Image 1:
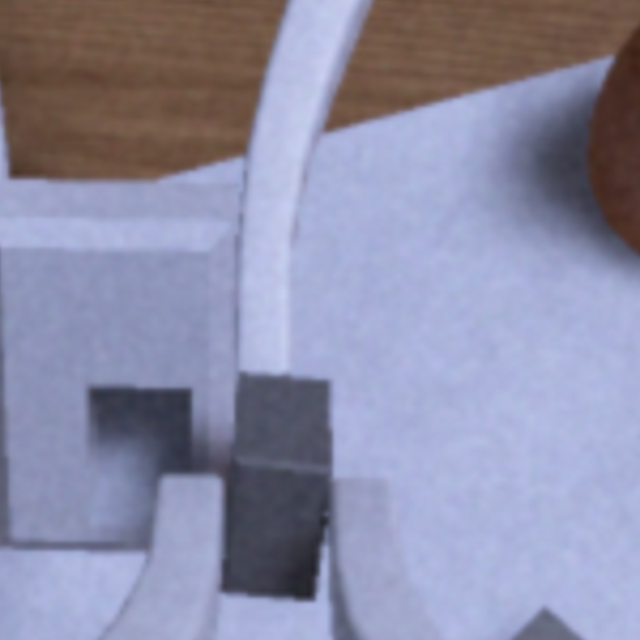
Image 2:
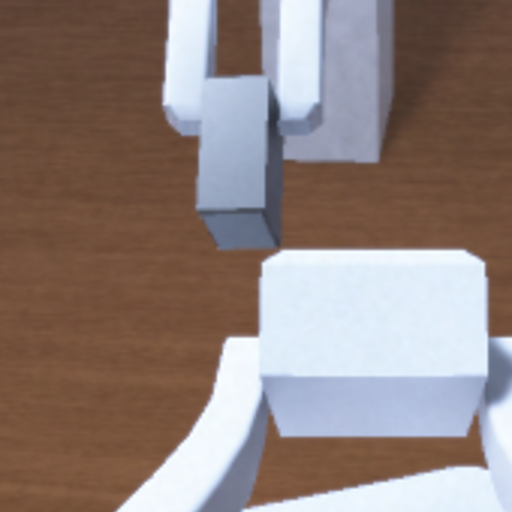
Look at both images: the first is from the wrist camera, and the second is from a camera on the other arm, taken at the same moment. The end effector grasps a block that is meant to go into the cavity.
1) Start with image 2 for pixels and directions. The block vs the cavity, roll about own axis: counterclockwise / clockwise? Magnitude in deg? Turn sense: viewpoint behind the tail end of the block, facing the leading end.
Clockwise, 5.1°

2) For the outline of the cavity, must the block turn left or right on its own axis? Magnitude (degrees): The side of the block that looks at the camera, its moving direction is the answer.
Right, 5.1°

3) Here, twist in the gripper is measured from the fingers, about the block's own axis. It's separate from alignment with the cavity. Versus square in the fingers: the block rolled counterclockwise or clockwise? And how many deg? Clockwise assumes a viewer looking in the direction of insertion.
Clockwise, 5.1°

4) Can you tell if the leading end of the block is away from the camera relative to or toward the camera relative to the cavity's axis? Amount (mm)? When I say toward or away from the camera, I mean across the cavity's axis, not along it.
Toward, 5 mm

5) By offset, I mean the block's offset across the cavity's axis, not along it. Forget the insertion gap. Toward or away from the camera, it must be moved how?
Away from the camera

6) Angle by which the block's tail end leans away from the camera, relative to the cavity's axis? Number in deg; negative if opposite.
1.4
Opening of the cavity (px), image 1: (139, 458)
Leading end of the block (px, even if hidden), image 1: (276, 438)
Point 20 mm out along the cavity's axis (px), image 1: (124, 545)
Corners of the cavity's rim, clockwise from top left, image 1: (86, 386), (191, 388), (192, 528), (90, 525)
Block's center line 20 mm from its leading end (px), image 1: (275, 533)
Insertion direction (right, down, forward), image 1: [-0.01, -0.34, 0.94]
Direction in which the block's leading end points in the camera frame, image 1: [-0.01, -0.37, 0.93]
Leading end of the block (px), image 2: (239, 232)
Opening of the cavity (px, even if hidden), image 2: (348, 304)
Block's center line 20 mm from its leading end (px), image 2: (245, 98)
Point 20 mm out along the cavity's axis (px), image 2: (348, 167)
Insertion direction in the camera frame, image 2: [0.00, 0.93, -0.36]
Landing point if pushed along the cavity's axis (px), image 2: (237, 290)
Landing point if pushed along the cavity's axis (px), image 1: (277, 406)
